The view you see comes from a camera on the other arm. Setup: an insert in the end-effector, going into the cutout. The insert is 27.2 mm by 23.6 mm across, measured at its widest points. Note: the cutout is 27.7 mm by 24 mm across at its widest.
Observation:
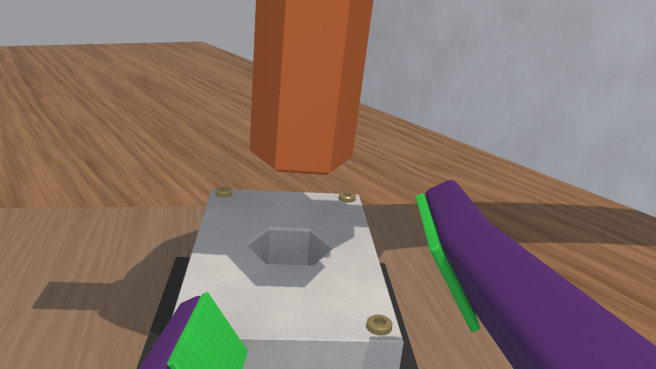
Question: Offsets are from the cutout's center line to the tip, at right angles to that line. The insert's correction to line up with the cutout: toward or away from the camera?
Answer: Away

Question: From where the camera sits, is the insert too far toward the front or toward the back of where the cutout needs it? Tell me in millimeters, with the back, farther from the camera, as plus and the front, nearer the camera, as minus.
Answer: -21 mm

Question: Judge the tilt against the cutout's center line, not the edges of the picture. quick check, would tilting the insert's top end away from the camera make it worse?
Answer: no

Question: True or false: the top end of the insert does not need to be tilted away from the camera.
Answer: False

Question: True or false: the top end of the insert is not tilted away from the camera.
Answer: True

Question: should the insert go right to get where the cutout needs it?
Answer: no

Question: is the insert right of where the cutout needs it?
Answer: yes

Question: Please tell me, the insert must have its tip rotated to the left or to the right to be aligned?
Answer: To the right.

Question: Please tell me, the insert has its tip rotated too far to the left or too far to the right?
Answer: Too far to the left.
